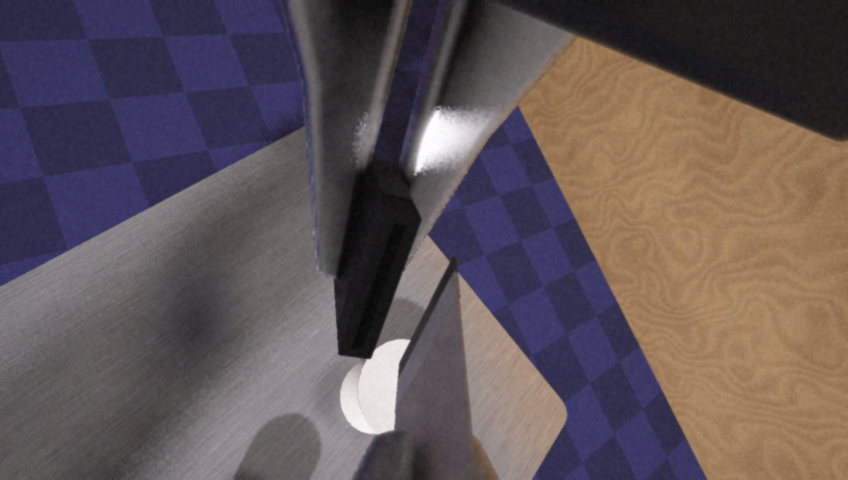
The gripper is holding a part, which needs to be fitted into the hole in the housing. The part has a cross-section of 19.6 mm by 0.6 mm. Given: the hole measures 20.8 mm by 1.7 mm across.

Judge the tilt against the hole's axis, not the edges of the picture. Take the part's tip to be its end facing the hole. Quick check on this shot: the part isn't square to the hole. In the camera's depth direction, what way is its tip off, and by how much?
Away from the camera, 4°

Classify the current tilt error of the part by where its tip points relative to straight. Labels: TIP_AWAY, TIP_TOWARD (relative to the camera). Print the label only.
TIP_AWAY

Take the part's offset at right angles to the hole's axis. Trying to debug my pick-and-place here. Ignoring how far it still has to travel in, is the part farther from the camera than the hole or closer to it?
Farther

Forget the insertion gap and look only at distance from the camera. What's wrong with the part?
Too far from the camera.

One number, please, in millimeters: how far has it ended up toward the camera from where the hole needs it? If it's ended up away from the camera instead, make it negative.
-4.7 mm

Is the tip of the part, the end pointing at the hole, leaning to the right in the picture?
Yes

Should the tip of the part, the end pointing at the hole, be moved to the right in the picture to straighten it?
No

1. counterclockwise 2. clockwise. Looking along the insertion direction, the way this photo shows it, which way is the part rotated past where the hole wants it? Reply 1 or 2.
2

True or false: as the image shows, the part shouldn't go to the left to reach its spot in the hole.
False
